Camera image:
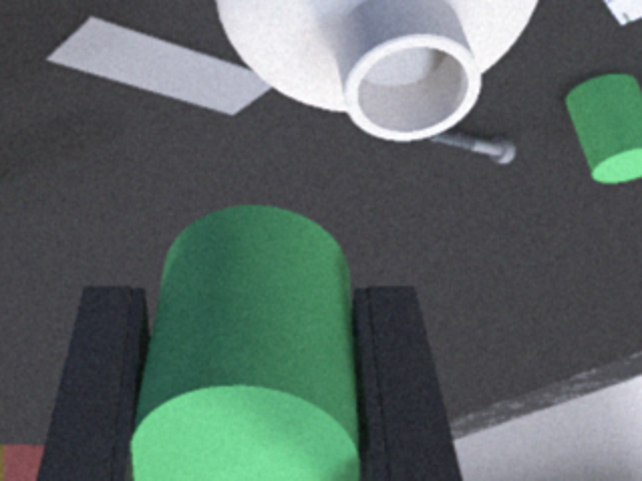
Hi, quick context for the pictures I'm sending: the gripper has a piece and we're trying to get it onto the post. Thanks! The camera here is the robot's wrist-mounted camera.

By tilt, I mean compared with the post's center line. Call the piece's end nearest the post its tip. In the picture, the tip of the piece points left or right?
right
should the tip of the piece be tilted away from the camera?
no
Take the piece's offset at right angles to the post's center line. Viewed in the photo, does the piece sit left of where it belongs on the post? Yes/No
Yes
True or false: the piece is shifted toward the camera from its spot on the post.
False
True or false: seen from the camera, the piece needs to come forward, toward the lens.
True
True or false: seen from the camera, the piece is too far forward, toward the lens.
False
